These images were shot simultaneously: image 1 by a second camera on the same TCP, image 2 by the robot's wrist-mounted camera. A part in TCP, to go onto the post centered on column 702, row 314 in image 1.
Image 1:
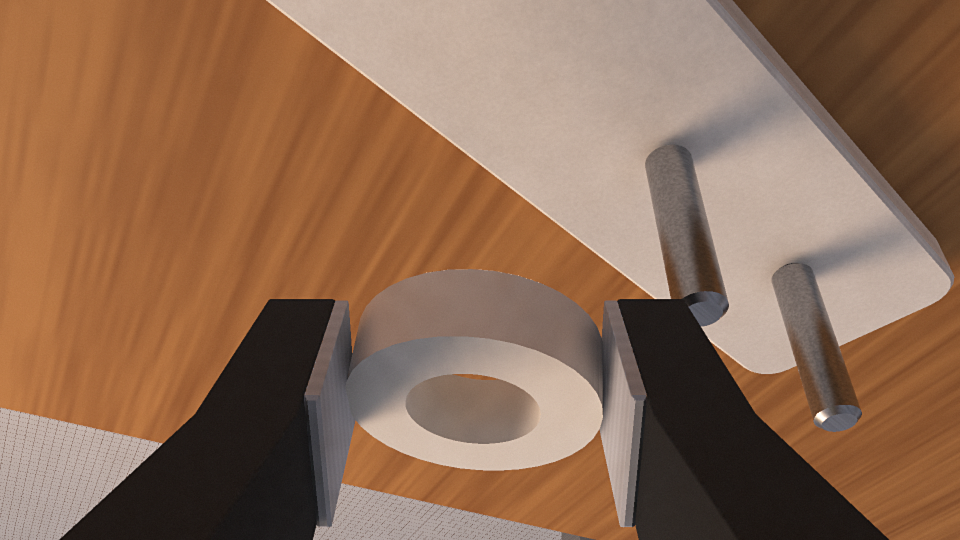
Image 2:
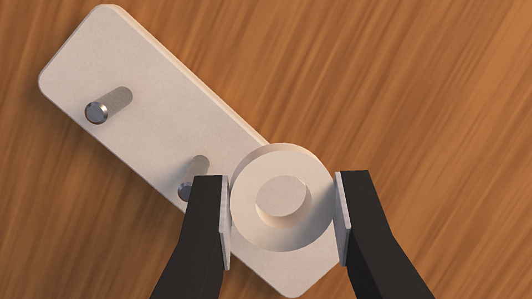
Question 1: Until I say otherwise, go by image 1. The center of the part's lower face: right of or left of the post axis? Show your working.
Leading end at [479, 345], post at [702, 314]
Gap along the axis ≈ 4.4 mm
Pushed straight on, it lands at [479, 320]
Its miss has a component of 221.9 px left
Scale that way ≈ 7.02 px/mm
Offset = 221.9 / 7.02 = 31.6 mm
Answer: Left
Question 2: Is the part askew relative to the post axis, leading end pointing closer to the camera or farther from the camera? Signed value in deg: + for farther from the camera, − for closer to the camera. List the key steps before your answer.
Leading end at [479, 345]
10 mm back along its center line: [473, 407]
If it were straight, that would be at [480, 405]
The difference has a component of 1.0 px farther from the camera
At about 4.24 px/mm, that's 1.0 / 4.24 = 0.2 mm
Its rear end leans asin(0.2 / 10) = 1° that way, so its leading end points closer to the camera
Answer: -1
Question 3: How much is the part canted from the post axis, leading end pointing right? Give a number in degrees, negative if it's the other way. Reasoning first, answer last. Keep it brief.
Leading end at [479, 345]
10 mm back along its center line: [473, 407]
If it were straight, that would be at [480, 405]
The difference has a component of 7.5 px left
At about 7.44 px/mm, that's 7.5 / 7.44 = 1.0 mm
Its rear end leans asin(1.0 / 10) = 6° that way, so its leading end points right
Answer: 6
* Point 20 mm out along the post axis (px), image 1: [729, 436]
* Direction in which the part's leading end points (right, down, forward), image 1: [0.09, -0.77, 0.63]
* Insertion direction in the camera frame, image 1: [-0.01, -0.75, 0.66]
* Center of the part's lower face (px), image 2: [279, 191]
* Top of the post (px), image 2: [188, 193]
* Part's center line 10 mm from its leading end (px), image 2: [283, 201]
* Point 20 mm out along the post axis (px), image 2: [178, 217]
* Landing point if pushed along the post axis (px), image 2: [279, 187]
